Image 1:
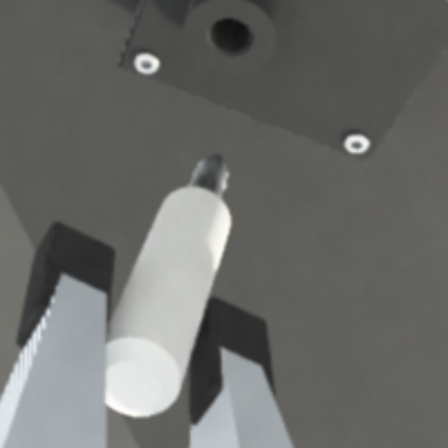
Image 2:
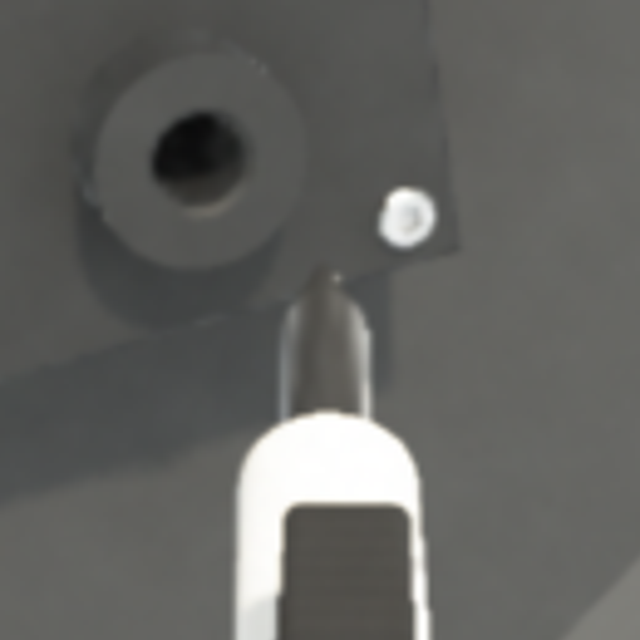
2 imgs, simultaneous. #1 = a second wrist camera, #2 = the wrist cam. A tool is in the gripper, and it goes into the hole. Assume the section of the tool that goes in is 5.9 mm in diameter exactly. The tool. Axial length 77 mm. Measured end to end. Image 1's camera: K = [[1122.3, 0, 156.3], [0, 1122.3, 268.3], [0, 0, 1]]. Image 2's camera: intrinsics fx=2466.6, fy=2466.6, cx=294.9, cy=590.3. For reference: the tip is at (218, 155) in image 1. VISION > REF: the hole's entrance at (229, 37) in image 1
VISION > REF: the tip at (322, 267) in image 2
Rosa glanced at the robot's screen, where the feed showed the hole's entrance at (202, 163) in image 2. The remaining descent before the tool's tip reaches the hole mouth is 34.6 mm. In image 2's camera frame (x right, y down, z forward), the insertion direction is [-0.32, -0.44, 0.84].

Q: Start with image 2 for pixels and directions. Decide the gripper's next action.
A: Tilt the tool's rear end 18° right and 10° up in the image, pivoting on its tip. Shift the tool 1 mm right and 3 mm down in the image. Then push it straight in.
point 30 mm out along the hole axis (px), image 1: (207, 135)
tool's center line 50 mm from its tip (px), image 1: (170, 282)
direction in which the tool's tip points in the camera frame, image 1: [0.18, -0.45, 0.87]
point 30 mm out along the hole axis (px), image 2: (316, 278)
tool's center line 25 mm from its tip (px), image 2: (327, 462)
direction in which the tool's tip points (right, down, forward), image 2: [0.00, -0.61, 0.79]
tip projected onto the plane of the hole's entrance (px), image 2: (189, 134)
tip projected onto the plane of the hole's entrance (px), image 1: (243, 39)
